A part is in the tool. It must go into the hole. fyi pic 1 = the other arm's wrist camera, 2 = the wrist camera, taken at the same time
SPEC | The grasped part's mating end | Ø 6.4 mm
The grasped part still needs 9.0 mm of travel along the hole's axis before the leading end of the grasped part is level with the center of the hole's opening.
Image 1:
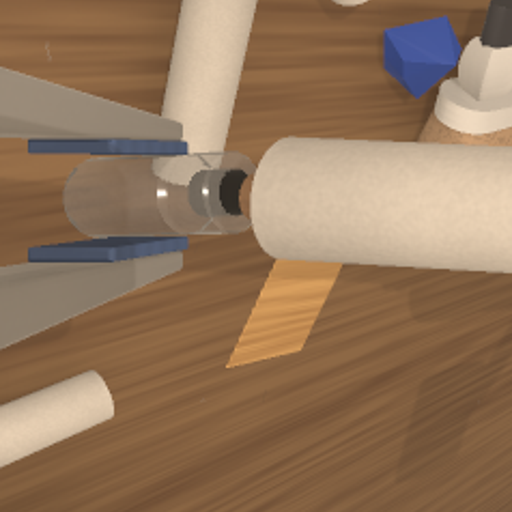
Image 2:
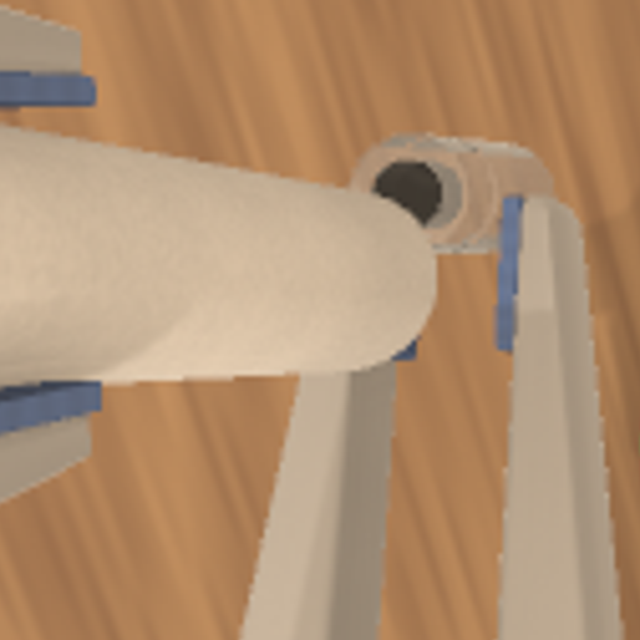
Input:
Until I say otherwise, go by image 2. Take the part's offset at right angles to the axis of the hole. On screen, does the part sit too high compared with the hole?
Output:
No
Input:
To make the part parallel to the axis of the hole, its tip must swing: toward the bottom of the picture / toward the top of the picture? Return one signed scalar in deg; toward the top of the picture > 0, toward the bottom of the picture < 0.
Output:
+3
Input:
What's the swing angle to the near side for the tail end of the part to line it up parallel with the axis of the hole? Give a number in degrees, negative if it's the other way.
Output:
-5
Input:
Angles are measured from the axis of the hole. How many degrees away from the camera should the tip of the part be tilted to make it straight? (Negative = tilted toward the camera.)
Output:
-5°
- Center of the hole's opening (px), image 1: [236, 192]
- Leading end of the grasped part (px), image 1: [254, 196]
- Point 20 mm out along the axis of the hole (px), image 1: [365, 186]
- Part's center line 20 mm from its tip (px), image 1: [399, 203]
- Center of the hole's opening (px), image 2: [406, 194]
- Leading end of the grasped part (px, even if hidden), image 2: [367, 282]
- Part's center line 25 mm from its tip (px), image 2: [243, 274]
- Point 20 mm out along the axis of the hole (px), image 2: [300, 191]
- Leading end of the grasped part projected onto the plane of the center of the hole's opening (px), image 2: [411, 279]
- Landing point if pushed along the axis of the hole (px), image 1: [193, 198]
